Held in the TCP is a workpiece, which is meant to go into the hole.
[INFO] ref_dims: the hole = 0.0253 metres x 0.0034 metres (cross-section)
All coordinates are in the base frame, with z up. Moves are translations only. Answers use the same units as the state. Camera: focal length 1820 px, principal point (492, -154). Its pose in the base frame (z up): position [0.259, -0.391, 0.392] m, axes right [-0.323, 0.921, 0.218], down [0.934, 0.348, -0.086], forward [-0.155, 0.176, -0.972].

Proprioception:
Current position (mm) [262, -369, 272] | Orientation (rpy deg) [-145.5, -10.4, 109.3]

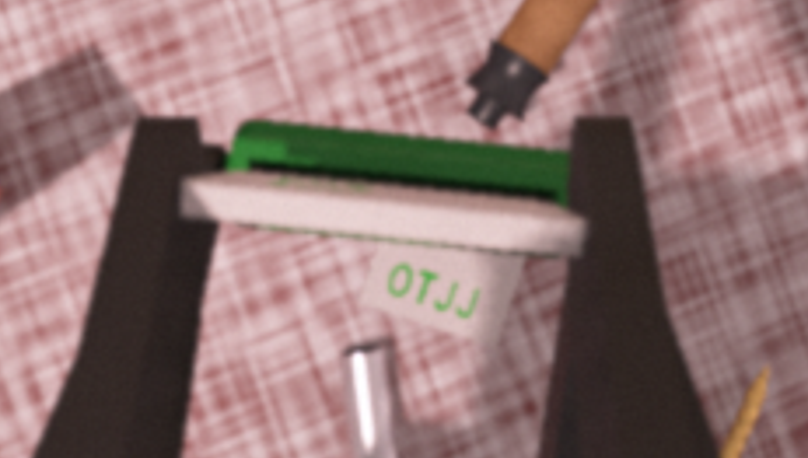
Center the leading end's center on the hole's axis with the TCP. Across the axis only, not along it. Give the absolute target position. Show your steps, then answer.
Now at [262, -369, 272]
Move by [0, 1, 0]
x: 262 + 0 = 262
y: -369 + 1 = -368
z: 272 + 0 = 272
Final answer: [262, -368, 272]
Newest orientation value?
[-145.5, -10.4, 109.3]
